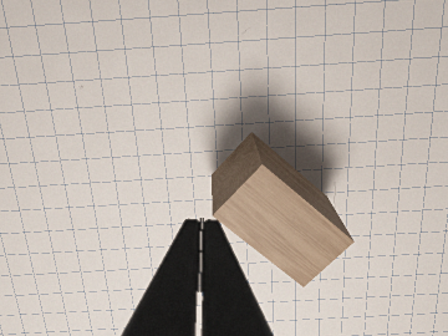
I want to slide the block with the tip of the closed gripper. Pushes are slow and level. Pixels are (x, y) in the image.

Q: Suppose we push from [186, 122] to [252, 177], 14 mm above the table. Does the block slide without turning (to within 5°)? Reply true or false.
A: true
